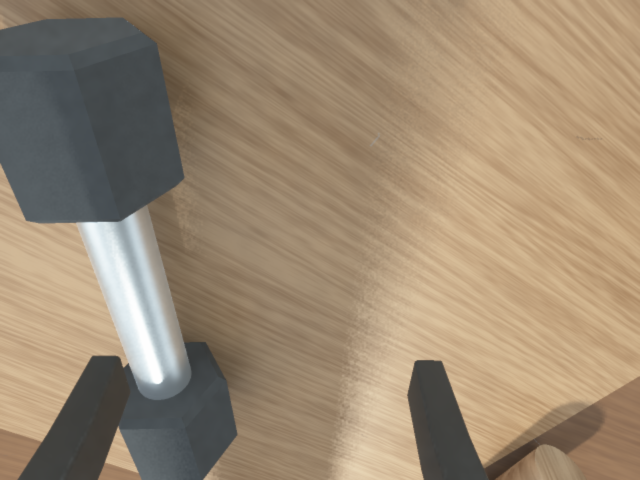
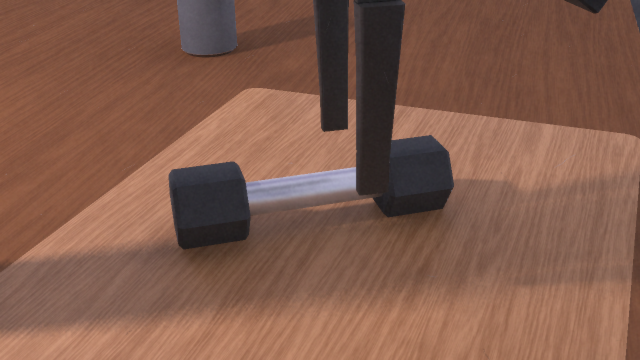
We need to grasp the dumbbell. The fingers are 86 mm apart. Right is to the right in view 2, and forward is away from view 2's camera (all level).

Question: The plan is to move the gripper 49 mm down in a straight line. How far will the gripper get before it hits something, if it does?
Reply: About 40 mm
